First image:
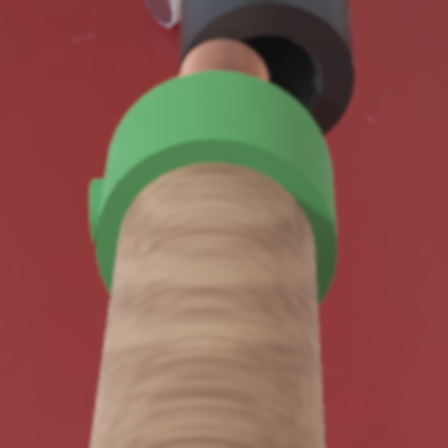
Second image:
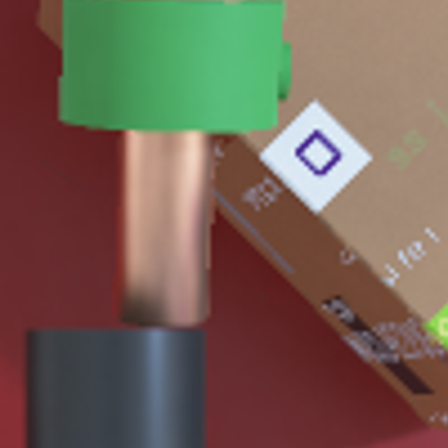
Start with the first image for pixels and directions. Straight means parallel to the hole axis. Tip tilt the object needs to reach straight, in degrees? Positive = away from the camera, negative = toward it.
-13°
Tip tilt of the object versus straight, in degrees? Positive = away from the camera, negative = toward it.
+13°
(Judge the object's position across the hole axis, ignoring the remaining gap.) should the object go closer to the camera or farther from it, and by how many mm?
farther from the camera, 1.0 mm
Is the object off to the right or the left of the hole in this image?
The left
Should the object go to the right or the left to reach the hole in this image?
The right
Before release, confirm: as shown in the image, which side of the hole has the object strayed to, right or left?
Left
